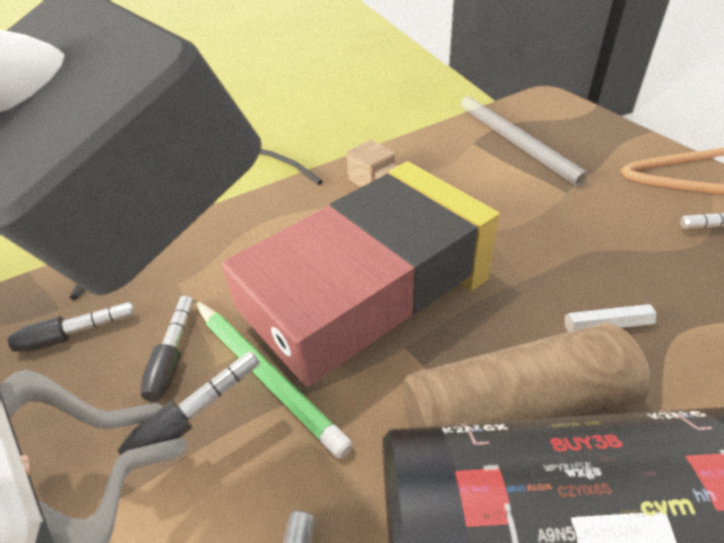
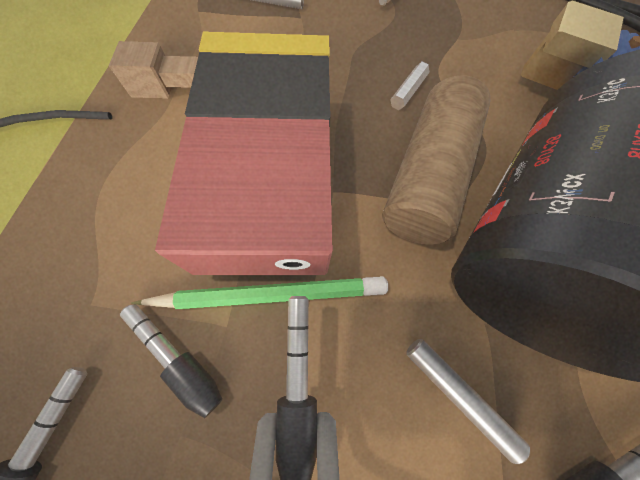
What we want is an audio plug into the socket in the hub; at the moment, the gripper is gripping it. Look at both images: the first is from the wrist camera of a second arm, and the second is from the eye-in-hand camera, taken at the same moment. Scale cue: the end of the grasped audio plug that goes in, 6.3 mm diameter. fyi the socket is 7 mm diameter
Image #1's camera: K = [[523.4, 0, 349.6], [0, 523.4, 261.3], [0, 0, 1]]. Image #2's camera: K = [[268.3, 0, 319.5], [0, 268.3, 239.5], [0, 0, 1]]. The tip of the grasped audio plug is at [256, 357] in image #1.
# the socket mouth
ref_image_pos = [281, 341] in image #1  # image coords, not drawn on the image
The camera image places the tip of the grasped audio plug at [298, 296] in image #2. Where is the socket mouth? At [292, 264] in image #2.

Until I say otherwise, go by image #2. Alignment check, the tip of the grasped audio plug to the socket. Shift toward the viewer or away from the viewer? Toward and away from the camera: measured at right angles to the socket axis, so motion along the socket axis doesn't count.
away

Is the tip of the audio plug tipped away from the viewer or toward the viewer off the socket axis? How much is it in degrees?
9° toward

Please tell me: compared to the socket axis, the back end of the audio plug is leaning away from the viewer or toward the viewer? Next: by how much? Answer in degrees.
9° away

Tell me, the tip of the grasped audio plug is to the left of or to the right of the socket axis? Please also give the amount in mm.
2 mm right

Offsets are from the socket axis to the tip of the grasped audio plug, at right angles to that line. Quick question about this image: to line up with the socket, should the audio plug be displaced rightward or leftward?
It should be displaced leftward.

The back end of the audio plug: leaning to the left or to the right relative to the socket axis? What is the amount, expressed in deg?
1° right

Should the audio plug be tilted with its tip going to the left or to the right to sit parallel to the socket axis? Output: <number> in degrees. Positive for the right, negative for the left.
1
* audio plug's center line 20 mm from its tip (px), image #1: [207, 394]
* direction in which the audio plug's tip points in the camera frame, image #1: [0.76, -0.57, 0.32]
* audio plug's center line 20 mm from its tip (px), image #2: [297, 363]
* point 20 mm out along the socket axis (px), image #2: [290, 325]
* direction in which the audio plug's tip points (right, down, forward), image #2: [0.00, -0.97, 0.23]
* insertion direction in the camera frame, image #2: [-0.01, -0.93, 0.37]
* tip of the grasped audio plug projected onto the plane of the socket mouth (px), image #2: [299, 261]
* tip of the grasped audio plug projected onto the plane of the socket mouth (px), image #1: [283, 339]
